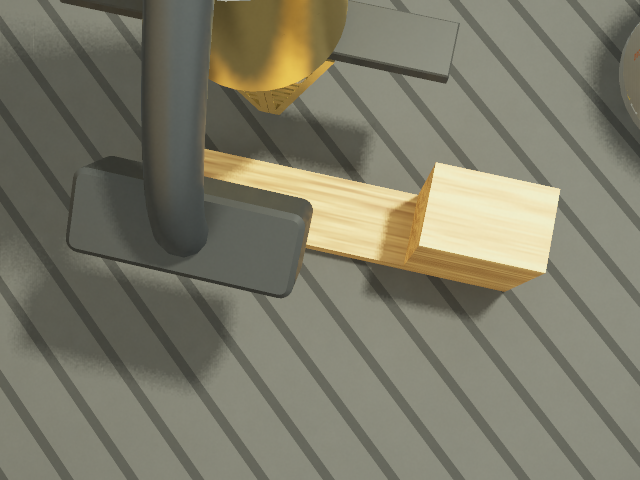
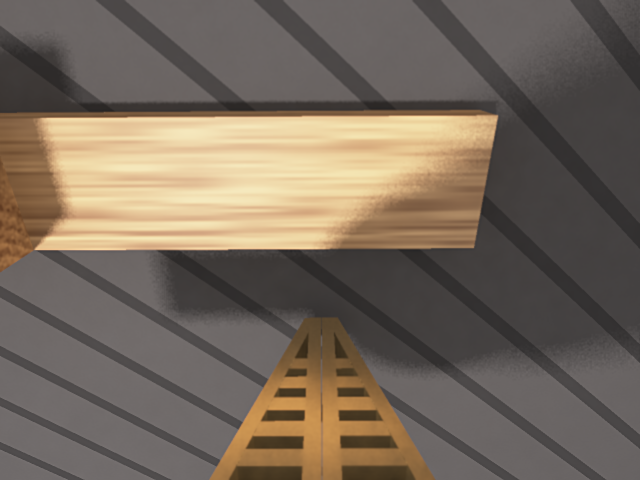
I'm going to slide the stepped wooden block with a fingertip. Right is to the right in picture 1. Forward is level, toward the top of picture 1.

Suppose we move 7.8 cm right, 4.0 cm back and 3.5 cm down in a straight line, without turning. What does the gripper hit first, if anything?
The table
